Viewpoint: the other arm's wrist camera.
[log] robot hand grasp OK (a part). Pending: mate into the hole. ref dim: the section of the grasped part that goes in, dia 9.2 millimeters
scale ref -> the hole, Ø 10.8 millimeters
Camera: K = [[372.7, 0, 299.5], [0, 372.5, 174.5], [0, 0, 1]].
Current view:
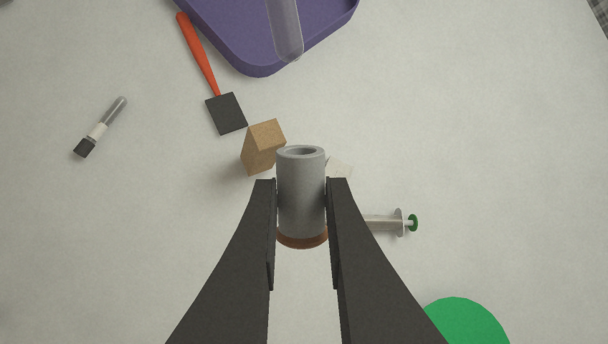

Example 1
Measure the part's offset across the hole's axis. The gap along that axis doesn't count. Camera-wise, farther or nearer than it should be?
Nearer
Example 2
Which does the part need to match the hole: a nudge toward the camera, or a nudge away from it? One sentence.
It needs a nudge away from the camera.
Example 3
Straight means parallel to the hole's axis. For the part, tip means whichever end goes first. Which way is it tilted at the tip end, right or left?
right
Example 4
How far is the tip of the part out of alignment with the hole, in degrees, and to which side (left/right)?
10 degrees, right
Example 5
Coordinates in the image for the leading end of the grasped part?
[292, 62]
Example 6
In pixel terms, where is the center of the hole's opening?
[300, 150]
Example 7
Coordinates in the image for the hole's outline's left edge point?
[285, 150]
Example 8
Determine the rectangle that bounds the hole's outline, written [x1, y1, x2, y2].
[285, 146, 315, 154]
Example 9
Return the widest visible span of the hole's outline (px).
30
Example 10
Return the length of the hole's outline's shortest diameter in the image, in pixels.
8
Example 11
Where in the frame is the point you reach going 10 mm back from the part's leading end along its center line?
[286, 29]
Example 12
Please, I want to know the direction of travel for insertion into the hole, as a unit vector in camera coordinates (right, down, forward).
[0.02, 0.95, 0.32]
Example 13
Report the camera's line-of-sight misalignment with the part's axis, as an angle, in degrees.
87
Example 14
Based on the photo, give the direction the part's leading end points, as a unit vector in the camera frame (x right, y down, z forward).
[0.20, 0.92, 0.33]
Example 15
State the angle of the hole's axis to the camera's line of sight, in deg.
75
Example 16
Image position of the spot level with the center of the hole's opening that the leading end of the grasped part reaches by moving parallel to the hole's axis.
[295, 152]
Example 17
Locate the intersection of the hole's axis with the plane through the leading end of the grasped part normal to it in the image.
[298, 61]
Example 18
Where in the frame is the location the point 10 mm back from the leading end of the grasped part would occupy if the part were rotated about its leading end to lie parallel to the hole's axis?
[291, 29]
